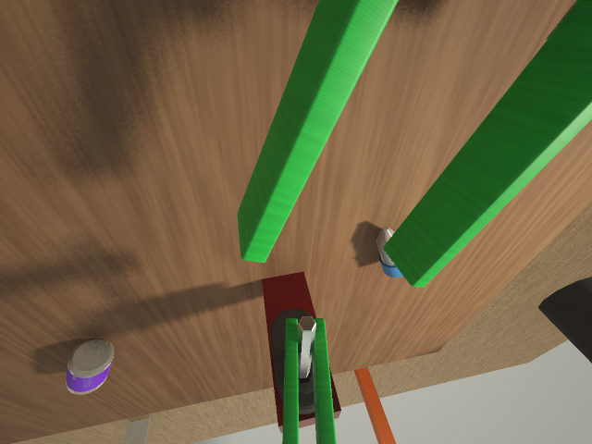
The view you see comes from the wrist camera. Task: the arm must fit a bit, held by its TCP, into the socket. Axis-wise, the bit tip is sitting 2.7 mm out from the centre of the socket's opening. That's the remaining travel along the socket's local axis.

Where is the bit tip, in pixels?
(302,372)
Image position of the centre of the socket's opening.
(303,374)
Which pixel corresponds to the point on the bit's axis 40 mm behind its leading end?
(306,327)
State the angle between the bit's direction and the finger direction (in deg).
90.0°
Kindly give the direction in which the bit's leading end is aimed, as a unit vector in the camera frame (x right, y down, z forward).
[-0.02, 0.76, 0.66]
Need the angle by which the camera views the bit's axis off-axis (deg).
18.2°
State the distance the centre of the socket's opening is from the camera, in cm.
12.7 cm
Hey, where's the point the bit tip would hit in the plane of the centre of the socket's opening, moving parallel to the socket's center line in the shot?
(302,374)
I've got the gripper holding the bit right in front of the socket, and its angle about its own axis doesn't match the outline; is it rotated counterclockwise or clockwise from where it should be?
It's rotated 11.0° clockwise from where it should be.
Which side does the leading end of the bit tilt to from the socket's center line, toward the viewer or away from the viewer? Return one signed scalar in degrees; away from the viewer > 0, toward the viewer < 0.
-1.2
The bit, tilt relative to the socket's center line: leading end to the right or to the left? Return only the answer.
left
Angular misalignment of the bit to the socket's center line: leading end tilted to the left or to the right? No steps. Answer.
left
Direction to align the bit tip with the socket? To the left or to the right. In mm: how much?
right, 0.1 mm
